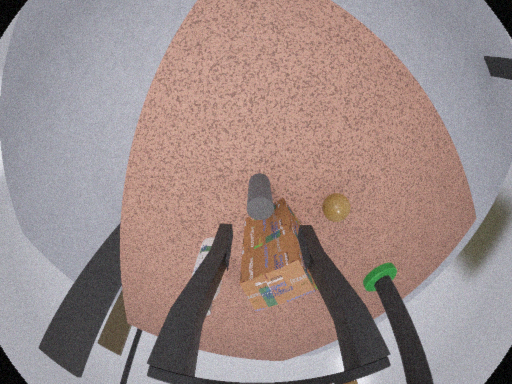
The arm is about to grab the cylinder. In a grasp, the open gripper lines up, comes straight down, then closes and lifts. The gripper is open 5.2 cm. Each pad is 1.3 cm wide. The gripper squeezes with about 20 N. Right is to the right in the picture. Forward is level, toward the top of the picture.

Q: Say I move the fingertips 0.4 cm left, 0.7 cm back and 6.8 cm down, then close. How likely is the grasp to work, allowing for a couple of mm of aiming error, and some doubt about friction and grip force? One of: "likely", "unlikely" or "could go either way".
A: likely

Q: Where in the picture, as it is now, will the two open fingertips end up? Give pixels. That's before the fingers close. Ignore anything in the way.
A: (236, 196) and (283, 197)

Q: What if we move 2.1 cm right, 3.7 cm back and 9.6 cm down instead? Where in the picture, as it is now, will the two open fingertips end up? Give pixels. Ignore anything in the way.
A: (258, 205) and (296, 206)

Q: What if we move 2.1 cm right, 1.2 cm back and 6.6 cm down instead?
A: (258, 201) and (304, 201)

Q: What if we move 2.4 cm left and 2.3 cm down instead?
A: (209, 213) and (267, 215)

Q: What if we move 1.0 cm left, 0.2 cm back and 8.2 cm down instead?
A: (231, 186) and (276, 187)
